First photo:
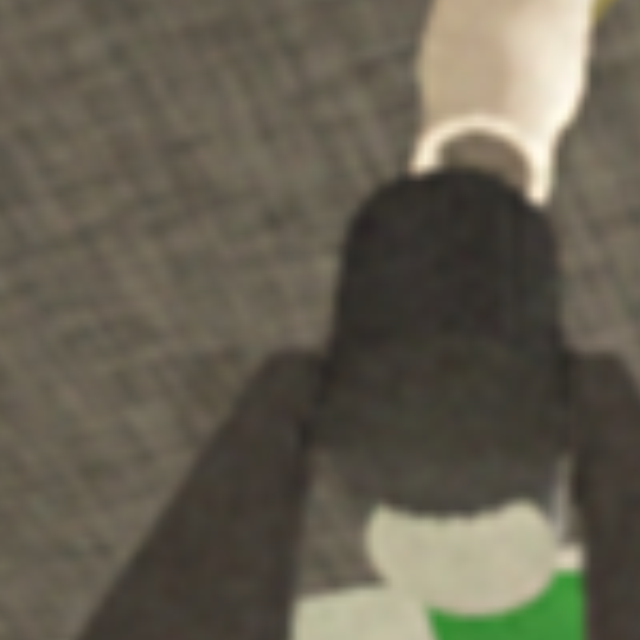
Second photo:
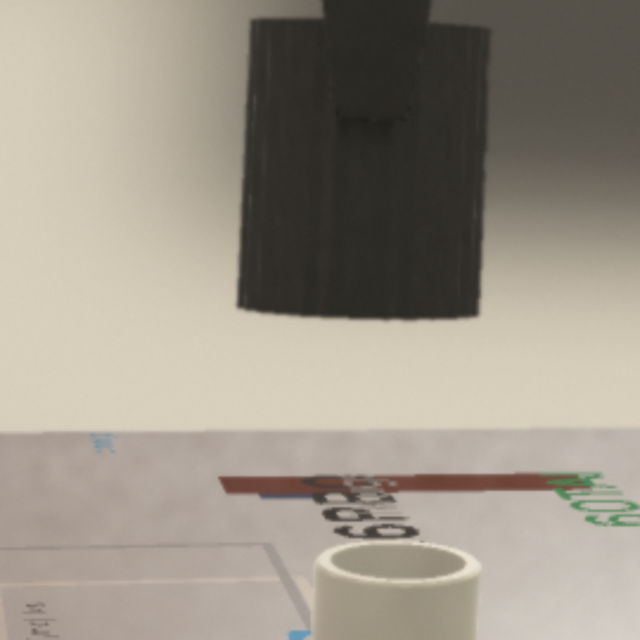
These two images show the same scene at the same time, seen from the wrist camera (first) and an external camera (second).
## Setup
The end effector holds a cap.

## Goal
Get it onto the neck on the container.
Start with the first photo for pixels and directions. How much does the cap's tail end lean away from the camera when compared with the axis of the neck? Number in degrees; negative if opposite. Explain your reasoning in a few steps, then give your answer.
If it were straight, the cap would be seen about 36° from end-on
It's seen about 35° from end-on
Its tail end leans 36 - 35 = 1° closer to the camera, so its leading end points farther from the camera
=> -1

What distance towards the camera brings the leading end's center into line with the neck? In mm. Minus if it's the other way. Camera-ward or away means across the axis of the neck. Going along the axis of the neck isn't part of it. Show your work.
The first photo: leading end at (450, 258), neck at (479, 176)
The second photo: leading end at (358, 311), neck at (398, 561)
Let g be the gap along the axis, d the offset away from the first photo's camera, and s the offset to the right in the first photo
s ≈ -1.4 mm
In the first photo it looks 9.2 mm out along the axis: 0.54 g + 0.84 d + 0.01 s = 9.2
In the second photo it looks 23.5 mm out along the axis: 0.97 g - 0.04 d + 0.25 s = 23.5
Solving: g = 24.4 mm, d = -4.7 mm
=> -4.7

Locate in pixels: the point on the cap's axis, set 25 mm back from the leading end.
(444, 412)

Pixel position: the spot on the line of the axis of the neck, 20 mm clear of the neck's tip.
(460, 272)

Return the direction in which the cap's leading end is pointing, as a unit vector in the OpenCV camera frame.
[0.00, -0.64, 0.77]

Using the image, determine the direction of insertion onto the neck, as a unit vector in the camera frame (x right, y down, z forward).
[0.10, -0.63, 0.77]

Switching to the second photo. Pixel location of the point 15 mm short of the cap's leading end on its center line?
(365, 156)

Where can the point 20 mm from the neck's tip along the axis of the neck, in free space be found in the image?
(407, 357)

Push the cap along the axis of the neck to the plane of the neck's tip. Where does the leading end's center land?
(346, 561)

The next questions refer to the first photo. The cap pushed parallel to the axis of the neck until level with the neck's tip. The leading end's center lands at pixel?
(475, 140)
